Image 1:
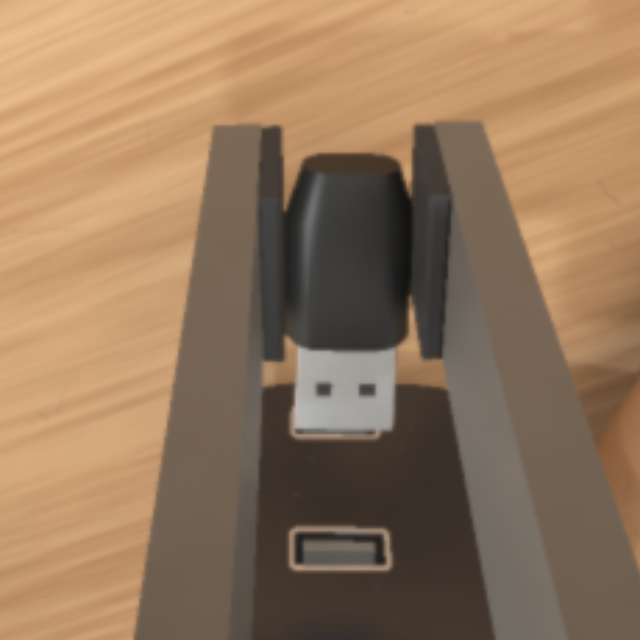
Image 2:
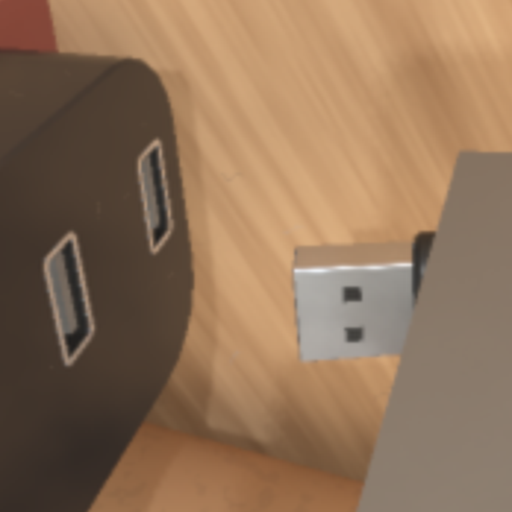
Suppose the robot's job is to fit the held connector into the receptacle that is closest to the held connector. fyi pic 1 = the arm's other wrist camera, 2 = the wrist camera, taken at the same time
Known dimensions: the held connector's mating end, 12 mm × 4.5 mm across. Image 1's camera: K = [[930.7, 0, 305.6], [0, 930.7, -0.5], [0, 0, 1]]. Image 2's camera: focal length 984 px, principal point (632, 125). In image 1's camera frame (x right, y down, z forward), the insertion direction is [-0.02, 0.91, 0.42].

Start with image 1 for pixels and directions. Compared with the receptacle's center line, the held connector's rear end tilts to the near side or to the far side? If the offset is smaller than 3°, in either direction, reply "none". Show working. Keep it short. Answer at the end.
Leading end at (343, 419)
30 mm back along its center line: (350, 195)
If it were straight, that would be at (352, 224)
The difference has a component of 33.5 px to the far side
At about 5.4 px/mm, that's 33.5 / 5.4 = 6.2 mm
Its rear end leans asin(6.2 / 30) = 12° that way, so its leading end points to the near side
Answer: Far side
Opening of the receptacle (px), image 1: (339, 548)
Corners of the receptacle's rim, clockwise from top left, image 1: (294, 531), (384, 532), (386, 566), (293, 565)
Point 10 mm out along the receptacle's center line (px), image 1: (342, 497)
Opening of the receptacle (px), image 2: (69, 299)
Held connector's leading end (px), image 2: (297, 304)
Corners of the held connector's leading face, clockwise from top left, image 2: (295, 244), (302, 335), (299, 363), (291, 270)
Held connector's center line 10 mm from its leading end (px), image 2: (395, 298)
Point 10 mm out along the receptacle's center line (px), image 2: (169, 305)
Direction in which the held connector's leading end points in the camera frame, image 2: [-0.97, 0.02, -0.23]
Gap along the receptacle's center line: 22.7 mm
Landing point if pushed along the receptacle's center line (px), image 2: (75, 290)
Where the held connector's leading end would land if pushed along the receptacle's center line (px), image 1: (337, 540)
